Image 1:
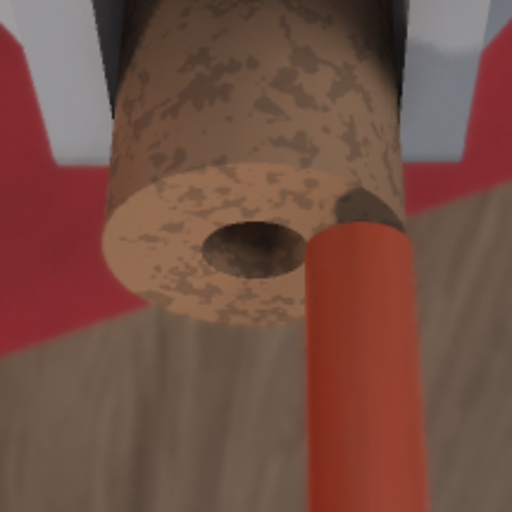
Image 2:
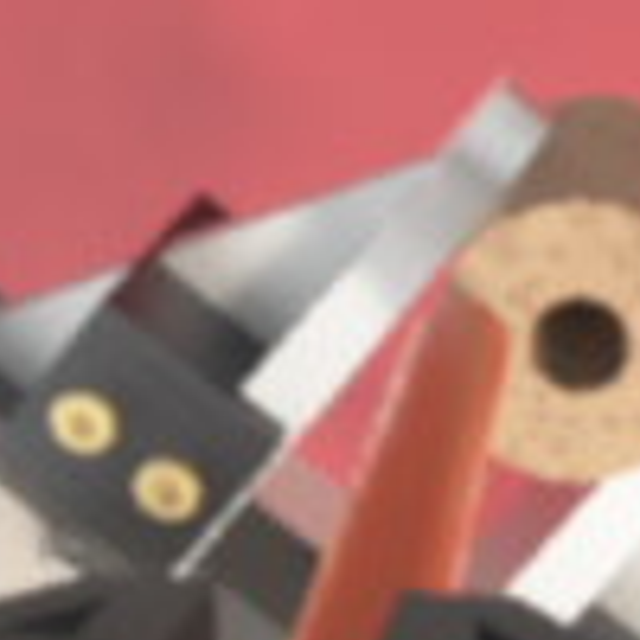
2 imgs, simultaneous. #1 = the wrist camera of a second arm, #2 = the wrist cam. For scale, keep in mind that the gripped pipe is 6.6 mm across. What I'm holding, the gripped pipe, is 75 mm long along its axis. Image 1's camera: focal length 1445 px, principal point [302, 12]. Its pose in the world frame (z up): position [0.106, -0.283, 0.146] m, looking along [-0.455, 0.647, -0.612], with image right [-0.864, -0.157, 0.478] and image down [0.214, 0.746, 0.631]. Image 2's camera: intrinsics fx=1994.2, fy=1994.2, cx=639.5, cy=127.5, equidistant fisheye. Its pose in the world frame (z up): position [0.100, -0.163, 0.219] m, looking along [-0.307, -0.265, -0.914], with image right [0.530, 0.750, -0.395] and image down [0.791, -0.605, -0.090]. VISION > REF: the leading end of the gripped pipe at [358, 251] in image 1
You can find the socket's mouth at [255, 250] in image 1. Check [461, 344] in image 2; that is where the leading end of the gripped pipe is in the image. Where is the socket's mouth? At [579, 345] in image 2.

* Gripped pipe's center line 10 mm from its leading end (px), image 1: [364, 403]
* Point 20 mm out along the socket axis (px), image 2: [567, 449]
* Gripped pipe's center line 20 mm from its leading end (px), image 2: [428, 451]
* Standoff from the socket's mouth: 2.7 mm
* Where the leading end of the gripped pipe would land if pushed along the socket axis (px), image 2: [465, 332]
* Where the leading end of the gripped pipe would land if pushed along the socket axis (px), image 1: [356, 213]
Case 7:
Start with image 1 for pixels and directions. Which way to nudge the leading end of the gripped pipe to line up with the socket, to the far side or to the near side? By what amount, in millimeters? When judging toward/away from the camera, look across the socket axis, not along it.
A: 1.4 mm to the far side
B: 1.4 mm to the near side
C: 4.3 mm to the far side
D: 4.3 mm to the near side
C
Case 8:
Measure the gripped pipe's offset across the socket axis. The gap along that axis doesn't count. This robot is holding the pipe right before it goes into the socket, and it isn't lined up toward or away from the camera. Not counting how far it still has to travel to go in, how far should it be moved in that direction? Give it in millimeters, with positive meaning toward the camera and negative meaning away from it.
-4.3 mm
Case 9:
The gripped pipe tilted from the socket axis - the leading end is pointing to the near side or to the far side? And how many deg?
0 deg
